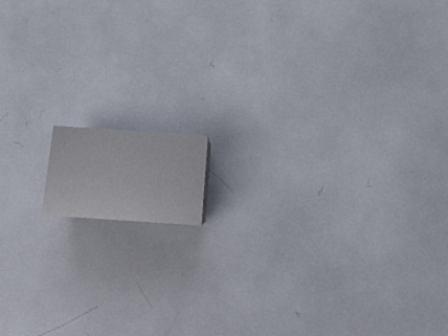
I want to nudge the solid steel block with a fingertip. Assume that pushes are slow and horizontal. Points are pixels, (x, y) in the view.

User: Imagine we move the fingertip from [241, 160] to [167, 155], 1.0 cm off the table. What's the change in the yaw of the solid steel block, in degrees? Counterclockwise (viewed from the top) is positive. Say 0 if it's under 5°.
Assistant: 10
